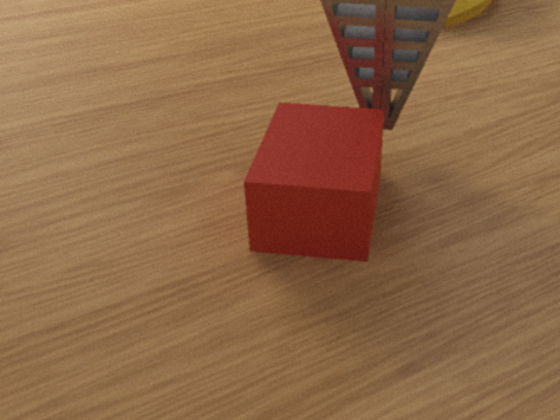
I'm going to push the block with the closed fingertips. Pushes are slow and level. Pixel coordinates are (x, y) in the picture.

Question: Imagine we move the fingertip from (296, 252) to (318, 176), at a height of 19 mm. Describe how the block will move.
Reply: It slides along with almost no turn.
